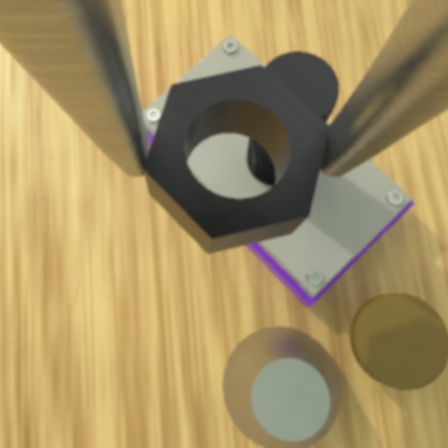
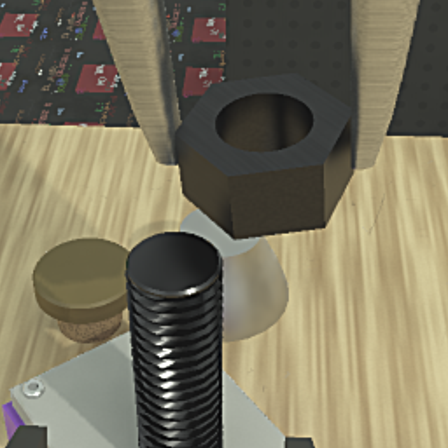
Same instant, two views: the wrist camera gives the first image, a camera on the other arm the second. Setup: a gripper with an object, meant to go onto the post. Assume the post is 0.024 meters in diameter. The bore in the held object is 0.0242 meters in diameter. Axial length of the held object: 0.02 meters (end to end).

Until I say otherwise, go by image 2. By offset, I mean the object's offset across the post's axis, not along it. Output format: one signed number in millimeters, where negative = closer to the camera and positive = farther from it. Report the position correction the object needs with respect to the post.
-24.0
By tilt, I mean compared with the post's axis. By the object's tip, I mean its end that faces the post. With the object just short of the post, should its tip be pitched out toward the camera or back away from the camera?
Out toward the camera
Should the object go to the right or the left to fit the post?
It should go to the left.
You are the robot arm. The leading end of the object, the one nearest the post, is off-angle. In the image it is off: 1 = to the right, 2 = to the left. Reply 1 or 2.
1
